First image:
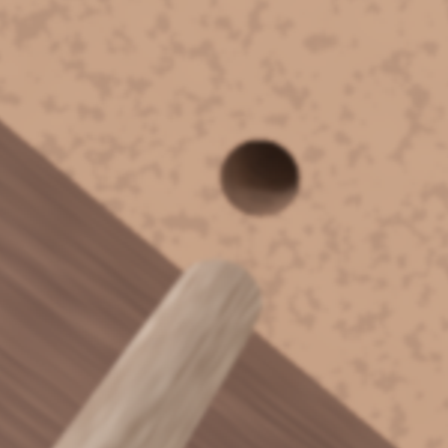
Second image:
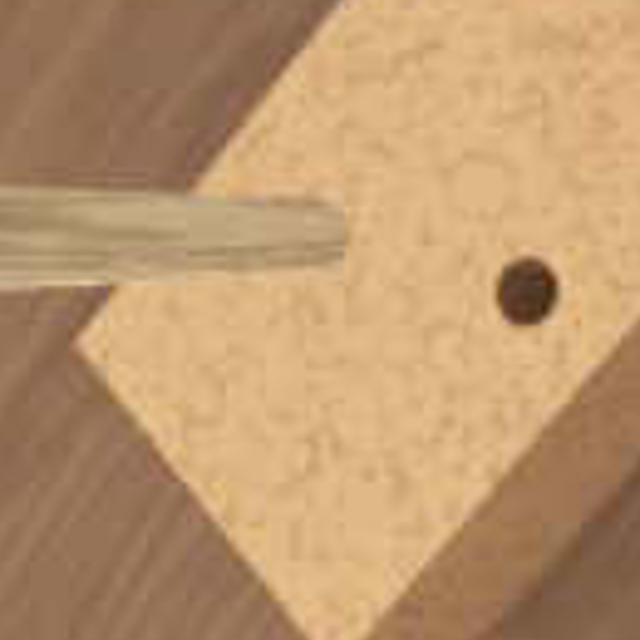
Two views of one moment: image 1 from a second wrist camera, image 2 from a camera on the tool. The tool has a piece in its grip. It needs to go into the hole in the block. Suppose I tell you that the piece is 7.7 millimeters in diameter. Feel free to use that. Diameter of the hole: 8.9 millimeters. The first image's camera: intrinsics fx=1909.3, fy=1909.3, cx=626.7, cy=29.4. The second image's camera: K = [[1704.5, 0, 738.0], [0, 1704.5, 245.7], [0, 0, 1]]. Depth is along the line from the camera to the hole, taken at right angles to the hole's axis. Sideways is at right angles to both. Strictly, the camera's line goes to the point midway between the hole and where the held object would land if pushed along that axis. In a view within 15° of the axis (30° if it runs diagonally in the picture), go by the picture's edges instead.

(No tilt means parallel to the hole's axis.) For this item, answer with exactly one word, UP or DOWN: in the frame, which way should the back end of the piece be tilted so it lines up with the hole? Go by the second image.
UP

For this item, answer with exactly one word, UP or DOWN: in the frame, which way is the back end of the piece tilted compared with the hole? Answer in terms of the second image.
DOWN

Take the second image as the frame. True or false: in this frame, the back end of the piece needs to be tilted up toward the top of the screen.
True

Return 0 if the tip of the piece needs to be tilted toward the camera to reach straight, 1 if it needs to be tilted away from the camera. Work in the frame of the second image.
0

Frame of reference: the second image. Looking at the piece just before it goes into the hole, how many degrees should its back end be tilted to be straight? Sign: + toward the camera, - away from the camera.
-5.6°

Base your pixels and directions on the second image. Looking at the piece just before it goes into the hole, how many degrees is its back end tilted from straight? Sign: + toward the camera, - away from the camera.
+5.6°

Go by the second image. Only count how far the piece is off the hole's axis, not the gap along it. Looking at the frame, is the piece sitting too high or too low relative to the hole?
Too high
